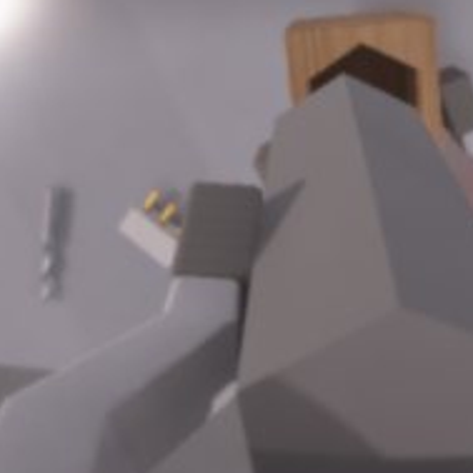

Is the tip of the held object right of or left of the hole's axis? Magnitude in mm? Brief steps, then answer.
Leading end at [348, 151], hole at [367, 108]
Gap along the axis ≈ 29.4 mm
Pushed straight in, it lands at [343, 120]
Its miss has a component of 23.8 px left
Scale that way ≈ 4.01 px/mm
Offset = 23.8 / 4.01 = 5.9 mm
Answer: left, 5.9 mm

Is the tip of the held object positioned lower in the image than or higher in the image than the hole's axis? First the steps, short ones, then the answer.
Leading end at [348, 151], hole at [367, 108]
Gap along the axis ≈ 29.4 mm
Pushed straight in, it lands at [343, 120]
Its miss has a component of 12.4 px down in the image
Scale that way ≈ 3.93 px/mm
Offset = 12.4 / 3.93 = 3.2 mm
Answer: lower

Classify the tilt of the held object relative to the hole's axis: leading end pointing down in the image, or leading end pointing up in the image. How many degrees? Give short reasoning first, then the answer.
Leading end at [348, 151]
50 mm back along its center line: [372, 291]
If it were straight, that would be at [365, 256]
The difference has a component of 36.7 px down in the image
At about 7.05 px/mm, that's 36.7 / 7.05 = 5.2 mm
Its back end leans asin(5.2 / 50) = 6° that way, so its leading end points up in the image
Answer: up, 6°

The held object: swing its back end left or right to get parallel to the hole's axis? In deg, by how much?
left, 1°

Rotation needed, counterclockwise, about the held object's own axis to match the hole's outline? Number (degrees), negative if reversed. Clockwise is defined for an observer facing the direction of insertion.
2
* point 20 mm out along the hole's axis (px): [373, 126]
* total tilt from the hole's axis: 6°
